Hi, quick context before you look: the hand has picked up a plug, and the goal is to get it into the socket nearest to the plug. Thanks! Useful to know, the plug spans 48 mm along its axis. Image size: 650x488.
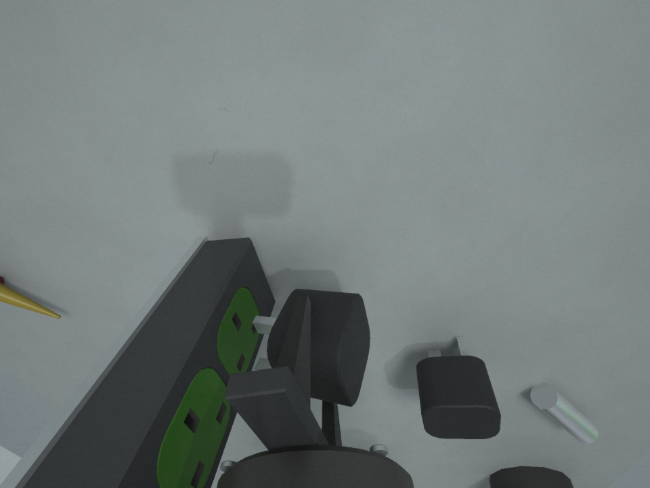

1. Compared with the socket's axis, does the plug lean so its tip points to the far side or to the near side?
Far side
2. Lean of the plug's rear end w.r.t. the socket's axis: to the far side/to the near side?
Near side
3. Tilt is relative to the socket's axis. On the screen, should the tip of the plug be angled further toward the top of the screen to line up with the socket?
No
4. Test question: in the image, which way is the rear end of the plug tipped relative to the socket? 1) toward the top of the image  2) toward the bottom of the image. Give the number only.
2
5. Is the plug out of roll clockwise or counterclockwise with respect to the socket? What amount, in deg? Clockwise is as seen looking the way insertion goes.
2° counterclockwise
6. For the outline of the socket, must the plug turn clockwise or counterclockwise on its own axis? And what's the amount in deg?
2° clockwise
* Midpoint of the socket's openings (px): (242, 331)
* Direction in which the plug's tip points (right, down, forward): [-0.92, -0.02, 0.38]
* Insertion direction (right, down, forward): [-0.97, 0.07, 0.21]
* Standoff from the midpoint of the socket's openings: 11 mm
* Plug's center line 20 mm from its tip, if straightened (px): (301, 333)
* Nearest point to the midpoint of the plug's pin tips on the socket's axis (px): (263, 331)
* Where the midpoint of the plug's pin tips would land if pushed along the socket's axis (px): (240, 334)
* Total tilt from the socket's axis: 11°
